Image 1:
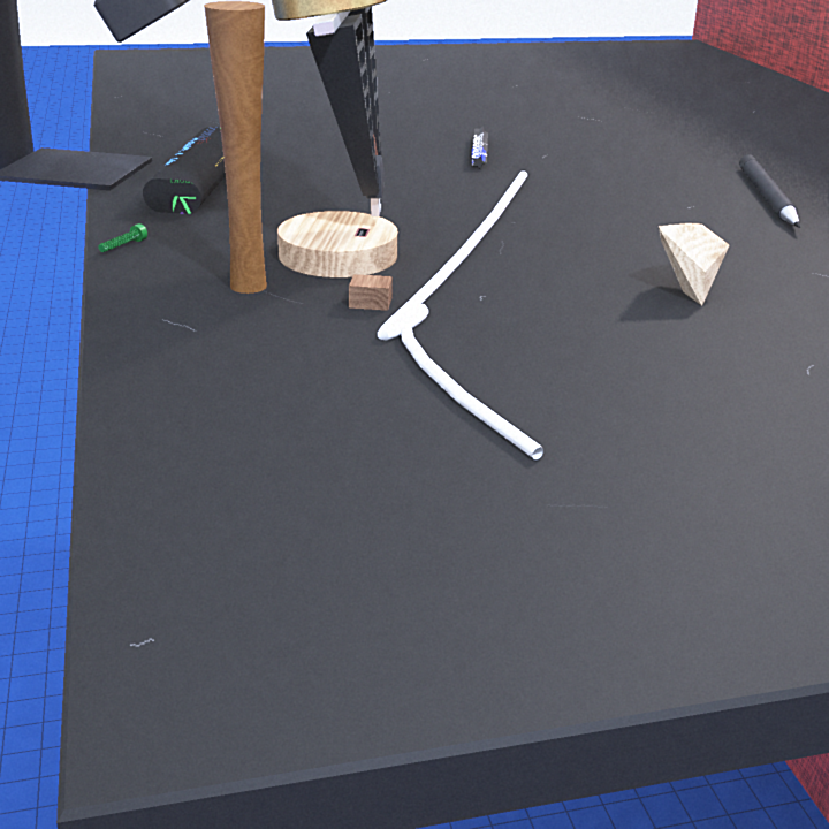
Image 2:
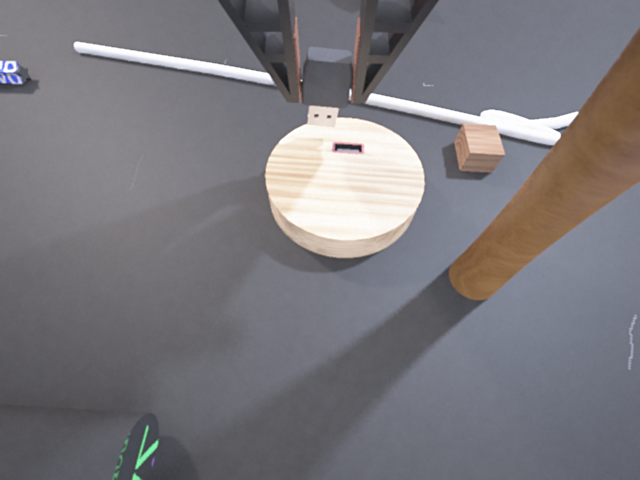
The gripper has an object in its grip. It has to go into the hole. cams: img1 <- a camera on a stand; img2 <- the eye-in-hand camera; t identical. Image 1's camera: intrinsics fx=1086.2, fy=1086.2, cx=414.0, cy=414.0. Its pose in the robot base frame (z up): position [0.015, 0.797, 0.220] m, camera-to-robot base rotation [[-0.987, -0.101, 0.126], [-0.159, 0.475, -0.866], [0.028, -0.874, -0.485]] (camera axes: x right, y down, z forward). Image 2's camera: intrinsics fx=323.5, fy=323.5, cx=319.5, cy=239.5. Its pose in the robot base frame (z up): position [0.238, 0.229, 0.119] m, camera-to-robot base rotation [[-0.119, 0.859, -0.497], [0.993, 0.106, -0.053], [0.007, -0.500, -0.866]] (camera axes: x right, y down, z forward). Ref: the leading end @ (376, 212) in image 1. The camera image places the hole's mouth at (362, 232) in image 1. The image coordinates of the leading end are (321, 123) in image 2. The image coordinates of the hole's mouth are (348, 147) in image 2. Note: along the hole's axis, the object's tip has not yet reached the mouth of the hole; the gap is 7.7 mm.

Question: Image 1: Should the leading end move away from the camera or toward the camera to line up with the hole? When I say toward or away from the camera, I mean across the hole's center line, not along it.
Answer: Toward
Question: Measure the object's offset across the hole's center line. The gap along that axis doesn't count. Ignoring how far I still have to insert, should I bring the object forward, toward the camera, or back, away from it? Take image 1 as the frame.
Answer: I should bring it forward.
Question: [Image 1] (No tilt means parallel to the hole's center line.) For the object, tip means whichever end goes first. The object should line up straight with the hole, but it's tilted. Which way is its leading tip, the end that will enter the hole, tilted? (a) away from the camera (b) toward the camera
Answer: a
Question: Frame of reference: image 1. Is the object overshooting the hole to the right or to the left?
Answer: right
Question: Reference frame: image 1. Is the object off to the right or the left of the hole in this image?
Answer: The right
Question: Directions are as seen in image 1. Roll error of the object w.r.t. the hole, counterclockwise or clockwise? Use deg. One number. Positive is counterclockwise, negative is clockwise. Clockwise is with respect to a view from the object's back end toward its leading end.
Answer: 3
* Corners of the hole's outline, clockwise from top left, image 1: (359, 228), (368, 229), (364, 236), (356, 235)
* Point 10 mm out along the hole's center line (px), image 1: (362, 215)
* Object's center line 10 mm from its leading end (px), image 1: (375, 196)
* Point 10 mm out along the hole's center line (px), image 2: (350, 130)
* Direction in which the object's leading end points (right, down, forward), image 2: [-0.09, 0.46, 0.88]
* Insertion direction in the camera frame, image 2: [-0.01, 0.50, 0.87]
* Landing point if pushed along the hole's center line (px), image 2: (321, 136)
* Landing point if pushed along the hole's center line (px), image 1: (376, 225)
